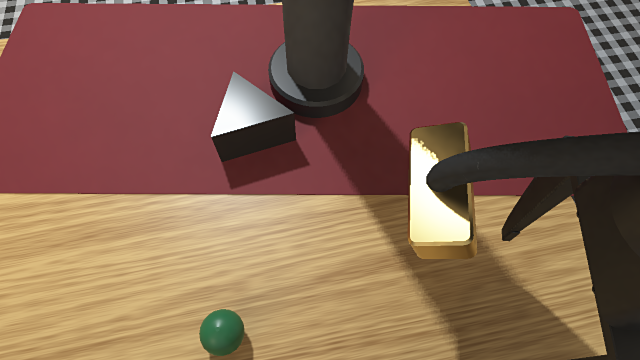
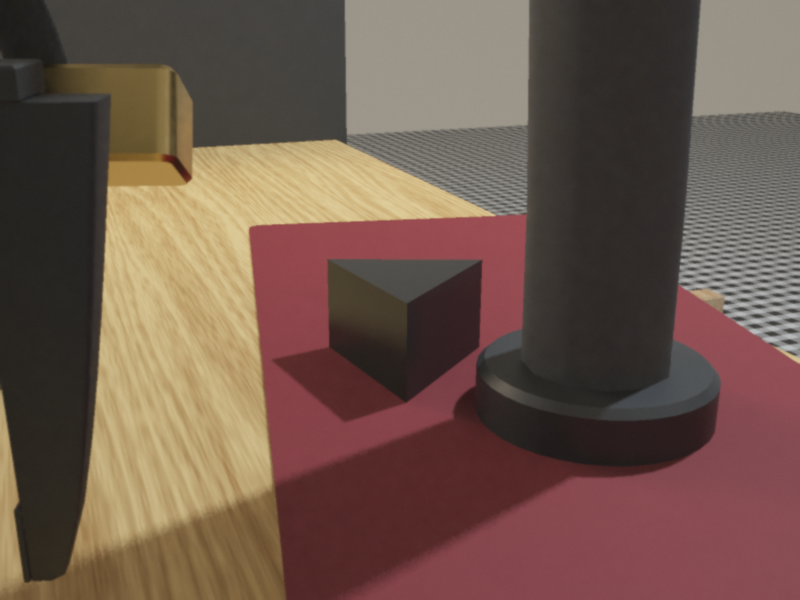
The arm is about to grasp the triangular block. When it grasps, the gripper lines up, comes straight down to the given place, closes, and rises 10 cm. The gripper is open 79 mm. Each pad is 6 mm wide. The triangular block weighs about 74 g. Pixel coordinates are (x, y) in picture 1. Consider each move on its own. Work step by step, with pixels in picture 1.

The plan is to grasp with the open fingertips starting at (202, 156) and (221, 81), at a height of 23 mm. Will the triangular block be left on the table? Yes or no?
Way in: clear.
Between the pads: nothing. They close 7 mm to the side of it.
Answer: Yes

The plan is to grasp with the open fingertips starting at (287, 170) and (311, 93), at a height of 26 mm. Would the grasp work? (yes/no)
Way in: clear.
Between the pads: nothing. They close 3 mm to the side of it.
Answer: no
